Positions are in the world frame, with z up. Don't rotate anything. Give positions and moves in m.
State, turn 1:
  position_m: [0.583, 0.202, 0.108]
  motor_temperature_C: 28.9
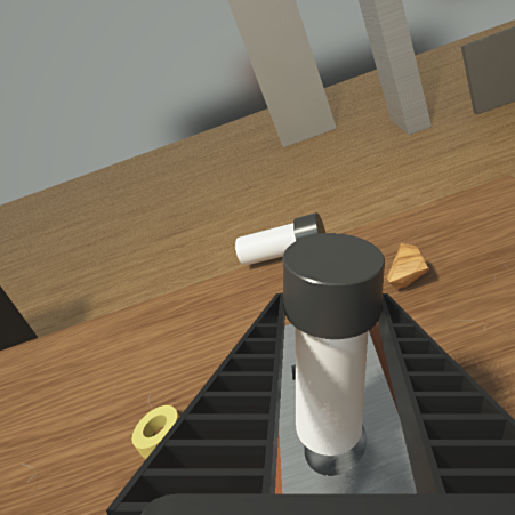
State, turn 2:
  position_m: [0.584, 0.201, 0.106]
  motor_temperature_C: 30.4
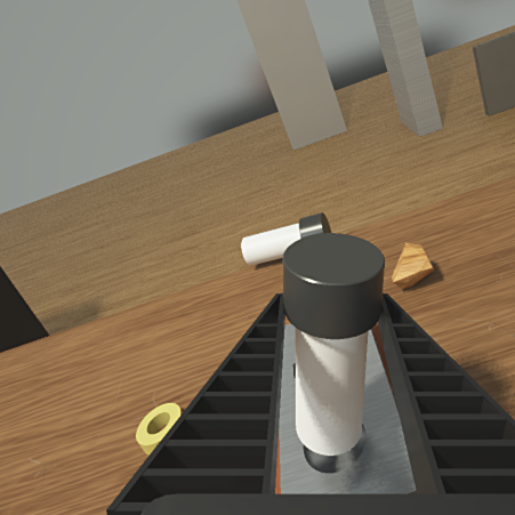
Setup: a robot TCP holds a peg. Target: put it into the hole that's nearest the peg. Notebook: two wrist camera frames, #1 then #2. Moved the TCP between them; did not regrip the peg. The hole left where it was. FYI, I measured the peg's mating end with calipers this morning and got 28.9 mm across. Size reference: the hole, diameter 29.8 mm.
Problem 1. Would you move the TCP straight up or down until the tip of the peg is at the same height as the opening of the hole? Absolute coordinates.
[0.584, 0.201, 0.094]
